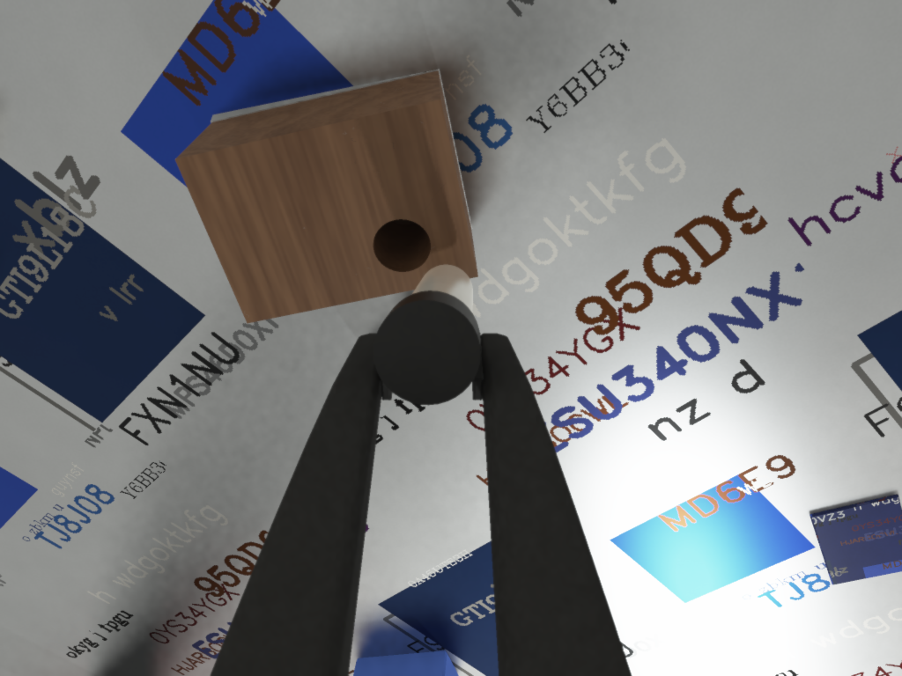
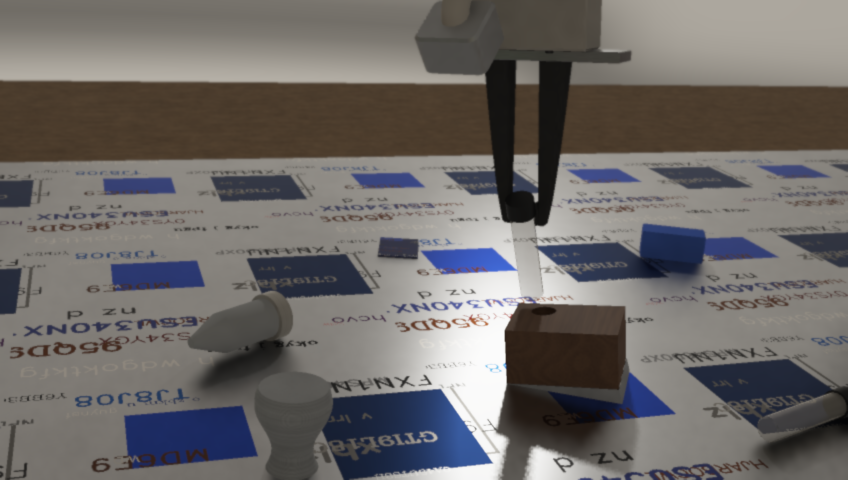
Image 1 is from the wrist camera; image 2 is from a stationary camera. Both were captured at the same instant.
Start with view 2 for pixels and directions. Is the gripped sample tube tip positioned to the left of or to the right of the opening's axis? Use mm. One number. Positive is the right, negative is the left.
-6.7
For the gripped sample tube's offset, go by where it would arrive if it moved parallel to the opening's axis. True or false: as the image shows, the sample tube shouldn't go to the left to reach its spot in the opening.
True
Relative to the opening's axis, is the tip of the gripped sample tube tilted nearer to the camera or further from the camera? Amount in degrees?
21° further
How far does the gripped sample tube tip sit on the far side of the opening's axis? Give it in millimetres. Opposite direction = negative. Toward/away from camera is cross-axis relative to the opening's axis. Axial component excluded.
+13.8
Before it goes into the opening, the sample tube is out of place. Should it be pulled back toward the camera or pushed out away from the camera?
Pulled back
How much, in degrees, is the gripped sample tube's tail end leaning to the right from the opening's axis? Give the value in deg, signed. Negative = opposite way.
-4
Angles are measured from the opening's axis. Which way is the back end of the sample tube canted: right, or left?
It's canted left.
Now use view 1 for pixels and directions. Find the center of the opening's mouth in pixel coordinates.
(402, 246)
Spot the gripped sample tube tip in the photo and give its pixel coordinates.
(446, 291)
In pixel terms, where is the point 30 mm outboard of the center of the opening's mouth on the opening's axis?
(398, 302)
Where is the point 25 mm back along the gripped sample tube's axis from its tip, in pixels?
(441, 306)
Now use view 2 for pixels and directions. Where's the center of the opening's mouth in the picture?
(543, 311)
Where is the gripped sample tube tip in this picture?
(532, 294)
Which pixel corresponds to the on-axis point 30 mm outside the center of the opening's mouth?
(542, 264)
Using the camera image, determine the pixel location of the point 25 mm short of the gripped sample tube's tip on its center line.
(528, 262)
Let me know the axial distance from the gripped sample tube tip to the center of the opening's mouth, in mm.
6.1
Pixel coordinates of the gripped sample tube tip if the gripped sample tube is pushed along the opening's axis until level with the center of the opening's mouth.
(532, 303)
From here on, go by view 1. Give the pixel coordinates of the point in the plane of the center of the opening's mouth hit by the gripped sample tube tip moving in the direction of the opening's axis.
(445, 280)
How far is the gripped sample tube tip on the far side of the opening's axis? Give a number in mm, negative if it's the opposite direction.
+10.0
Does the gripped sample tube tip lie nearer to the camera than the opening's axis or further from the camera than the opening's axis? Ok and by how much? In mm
10.0 mm further
